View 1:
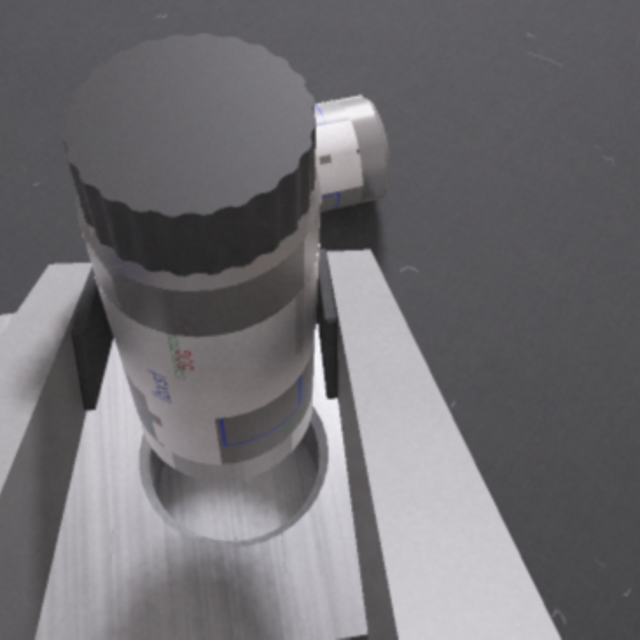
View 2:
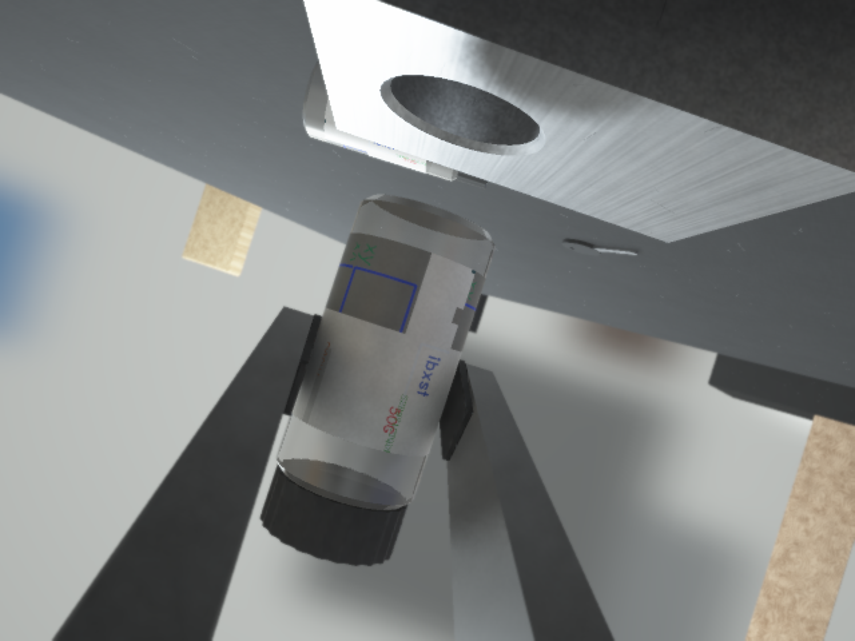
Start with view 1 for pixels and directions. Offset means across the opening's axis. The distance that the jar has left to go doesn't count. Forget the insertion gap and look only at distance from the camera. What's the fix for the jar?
Move it away from the camera.
